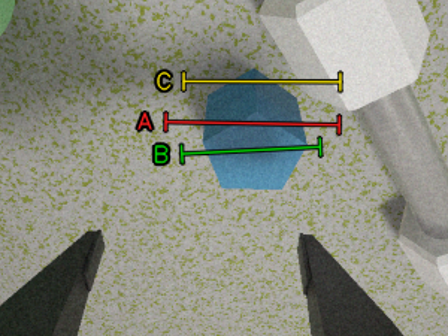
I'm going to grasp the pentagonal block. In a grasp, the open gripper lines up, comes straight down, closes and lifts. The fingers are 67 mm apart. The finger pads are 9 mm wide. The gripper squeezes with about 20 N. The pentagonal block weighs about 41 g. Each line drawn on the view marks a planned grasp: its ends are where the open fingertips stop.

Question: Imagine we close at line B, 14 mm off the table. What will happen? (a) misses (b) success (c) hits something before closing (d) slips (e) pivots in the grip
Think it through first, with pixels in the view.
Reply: Open fingertips: (181, 153) and (320, 146)
Way in: clear.
The fingers overlap it by 23 mm from their tips.
Width at the pads: 31 mm
Once gripped, the pads press on it about 20° from head-on.
Weight: about 41 g
Center of mass: (252, 131), 16 mm horizontally from the middle of where it's gripped
The pads can hold that.
Answer: b
